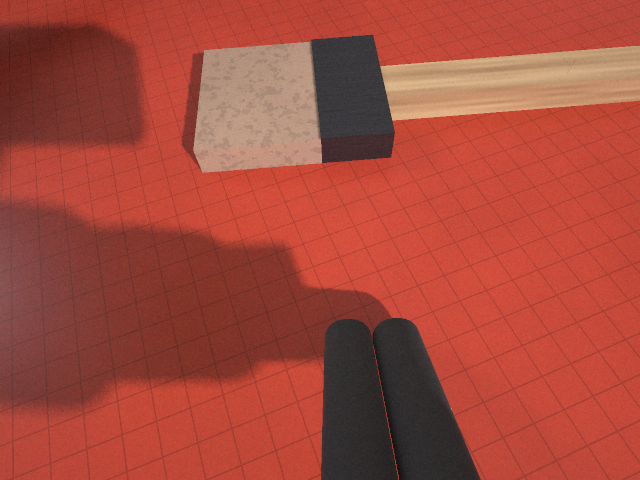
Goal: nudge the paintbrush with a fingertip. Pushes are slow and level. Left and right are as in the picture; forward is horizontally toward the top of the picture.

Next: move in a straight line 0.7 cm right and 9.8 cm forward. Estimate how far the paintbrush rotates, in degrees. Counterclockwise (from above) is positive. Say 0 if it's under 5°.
0
